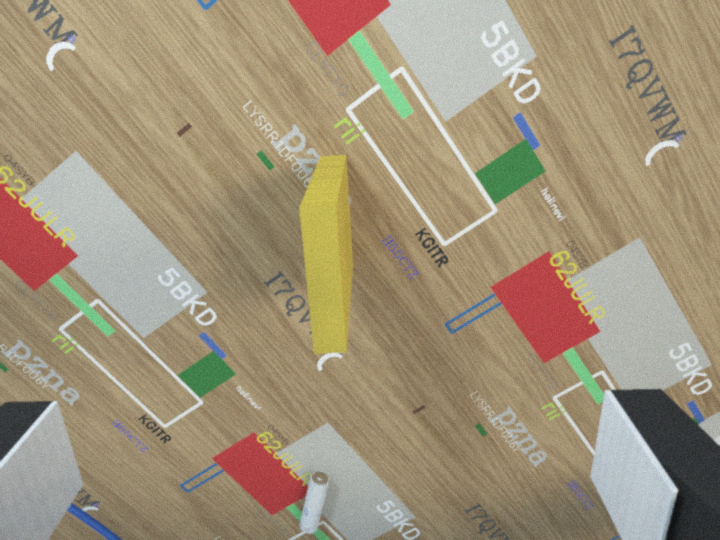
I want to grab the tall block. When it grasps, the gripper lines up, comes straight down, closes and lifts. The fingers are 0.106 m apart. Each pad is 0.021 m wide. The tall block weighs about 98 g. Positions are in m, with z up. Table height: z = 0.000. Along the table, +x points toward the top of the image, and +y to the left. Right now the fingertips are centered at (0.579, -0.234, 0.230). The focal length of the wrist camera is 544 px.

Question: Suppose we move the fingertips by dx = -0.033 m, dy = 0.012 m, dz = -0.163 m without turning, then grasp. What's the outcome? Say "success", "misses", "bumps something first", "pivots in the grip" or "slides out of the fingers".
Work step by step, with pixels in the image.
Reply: Open fingertips: (225, 272) and (436, 266)
Their height above the table: 0.067 m
Way in: clear.
The fingers overlap it by 0.037 m from their tips.
Width at the pads: 0.014 m
Once gripped, the pads press on it head-on.
Weight: about 98 g
Center of mass: (332, 242), 0.009 m horizontally from the middle of where it's gripped
The pads can hold that.
Answer: success
